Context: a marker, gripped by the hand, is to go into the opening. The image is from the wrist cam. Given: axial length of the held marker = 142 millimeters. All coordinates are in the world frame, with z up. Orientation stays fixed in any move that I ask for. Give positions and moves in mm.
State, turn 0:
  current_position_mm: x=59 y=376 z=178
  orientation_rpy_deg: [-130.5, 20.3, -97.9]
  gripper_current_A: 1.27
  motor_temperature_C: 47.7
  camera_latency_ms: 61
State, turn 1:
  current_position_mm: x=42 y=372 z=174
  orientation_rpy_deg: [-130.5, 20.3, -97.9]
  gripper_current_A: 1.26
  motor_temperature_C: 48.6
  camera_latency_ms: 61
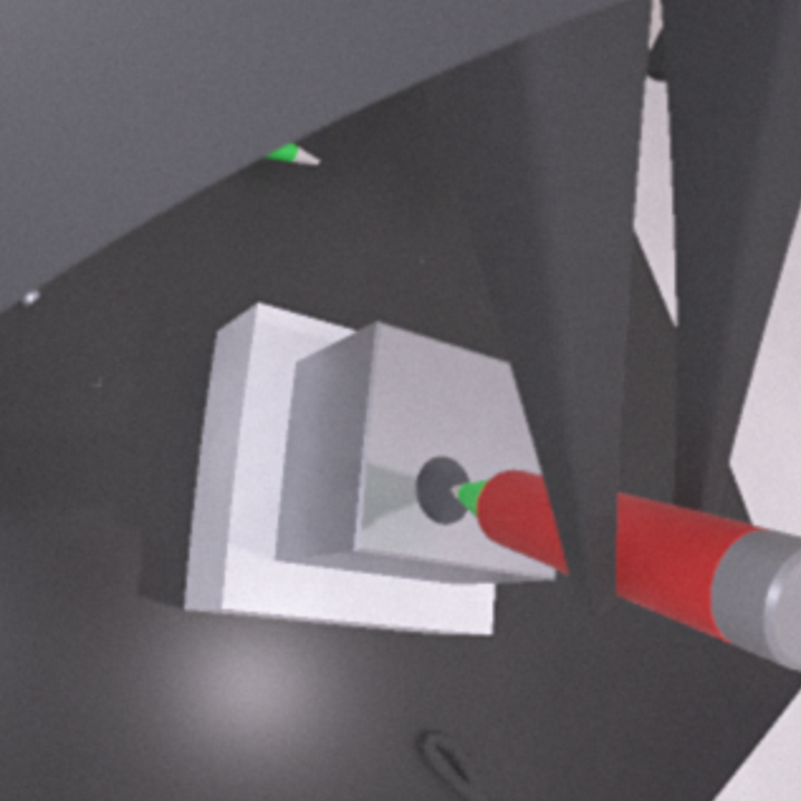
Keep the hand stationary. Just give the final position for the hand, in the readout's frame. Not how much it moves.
x=42 y=372 z=174
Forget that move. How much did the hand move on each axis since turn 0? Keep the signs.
x=-17 y=-4 z=-4
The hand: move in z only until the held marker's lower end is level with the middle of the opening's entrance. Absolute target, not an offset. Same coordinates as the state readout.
x=42 y=372 z=171
